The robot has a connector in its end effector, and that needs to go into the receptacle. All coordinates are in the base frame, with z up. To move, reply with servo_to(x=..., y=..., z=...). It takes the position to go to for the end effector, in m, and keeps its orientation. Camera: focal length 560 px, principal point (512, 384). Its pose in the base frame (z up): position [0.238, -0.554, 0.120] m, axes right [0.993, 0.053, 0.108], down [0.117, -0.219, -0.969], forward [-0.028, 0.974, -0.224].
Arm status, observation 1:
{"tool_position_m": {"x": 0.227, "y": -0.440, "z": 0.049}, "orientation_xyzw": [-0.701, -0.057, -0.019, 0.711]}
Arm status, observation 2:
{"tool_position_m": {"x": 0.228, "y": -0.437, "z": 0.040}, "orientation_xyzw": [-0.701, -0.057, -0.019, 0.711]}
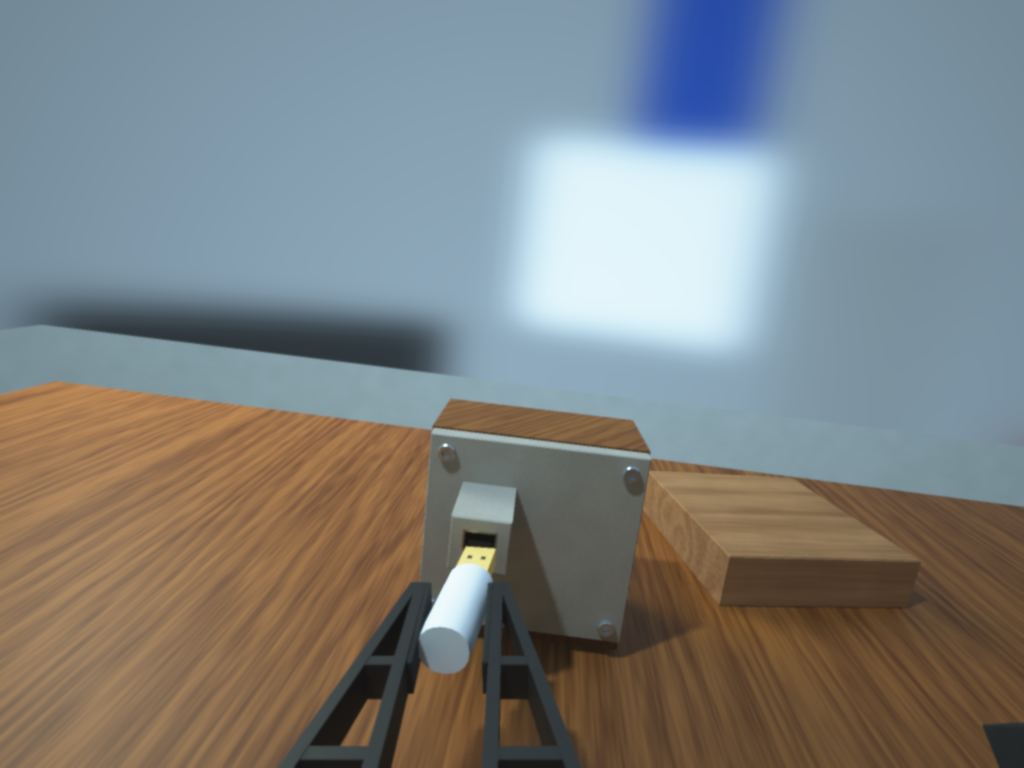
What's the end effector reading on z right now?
0.040

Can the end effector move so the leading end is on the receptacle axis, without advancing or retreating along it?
servo_to(x=0.227, y=-0.437, z=0.041)

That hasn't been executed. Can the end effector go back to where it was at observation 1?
servo_to(x=0.227, y=-0.440, z=0.049)
